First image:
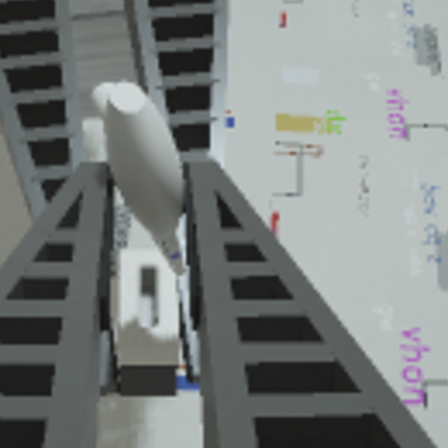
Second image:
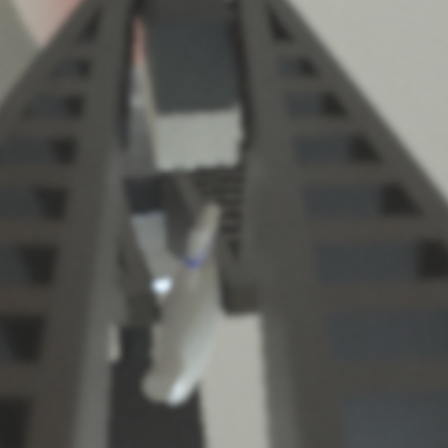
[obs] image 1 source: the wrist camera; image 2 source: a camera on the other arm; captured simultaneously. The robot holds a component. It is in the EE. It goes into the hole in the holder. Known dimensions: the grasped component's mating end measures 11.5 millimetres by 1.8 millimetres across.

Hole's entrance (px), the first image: (148, 294)
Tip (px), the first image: (167, 254)
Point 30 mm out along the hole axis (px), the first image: (147, 200)
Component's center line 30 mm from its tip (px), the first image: (134, 125)
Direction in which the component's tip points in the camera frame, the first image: [0.16, 0.69, 0.71]
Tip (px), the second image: (205, 218)
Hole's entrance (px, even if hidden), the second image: (187, 130)
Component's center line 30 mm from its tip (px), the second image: (179, 365)
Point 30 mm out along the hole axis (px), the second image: (189, 283)
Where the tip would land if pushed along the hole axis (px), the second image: (205, 117)
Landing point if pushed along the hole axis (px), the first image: (166, 310)
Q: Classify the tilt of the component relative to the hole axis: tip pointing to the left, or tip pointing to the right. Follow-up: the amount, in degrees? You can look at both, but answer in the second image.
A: Right, 9°
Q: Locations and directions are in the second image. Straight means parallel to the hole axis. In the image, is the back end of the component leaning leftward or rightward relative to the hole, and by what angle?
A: Leftward, 9°
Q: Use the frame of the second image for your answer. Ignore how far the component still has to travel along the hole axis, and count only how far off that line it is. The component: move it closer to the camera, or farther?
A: Closer
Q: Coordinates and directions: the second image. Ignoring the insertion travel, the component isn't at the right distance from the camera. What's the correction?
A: Bring it closer to the camera.
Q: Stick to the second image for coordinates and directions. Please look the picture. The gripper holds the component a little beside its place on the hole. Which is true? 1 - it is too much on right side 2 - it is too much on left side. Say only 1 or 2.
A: 1
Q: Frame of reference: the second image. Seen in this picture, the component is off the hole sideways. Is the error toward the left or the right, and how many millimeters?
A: Toward the right, 2.8 mm
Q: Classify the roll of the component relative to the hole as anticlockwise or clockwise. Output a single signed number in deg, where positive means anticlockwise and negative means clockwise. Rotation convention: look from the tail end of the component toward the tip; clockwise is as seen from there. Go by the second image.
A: 25
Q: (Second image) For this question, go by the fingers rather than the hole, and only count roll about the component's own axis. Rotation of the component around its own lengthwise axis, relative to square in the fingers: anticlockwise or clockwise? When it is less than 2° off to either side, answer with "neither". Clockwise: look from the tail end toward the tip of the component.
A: Anticlockwise
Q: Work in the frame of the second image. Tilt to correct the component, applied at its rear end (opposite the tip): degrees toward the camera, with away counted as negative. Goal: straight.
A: -8°
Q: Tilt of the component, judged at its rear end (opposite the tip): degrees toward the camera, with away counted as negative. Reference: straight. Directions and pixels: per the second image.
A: 8°
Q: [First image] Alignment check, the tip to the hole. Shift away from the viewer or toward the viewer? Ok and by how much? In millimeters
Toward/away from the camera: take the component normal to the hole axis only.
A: Away, 3.3 mm
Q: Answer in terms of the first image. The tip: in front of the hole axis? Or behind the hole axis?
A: In front
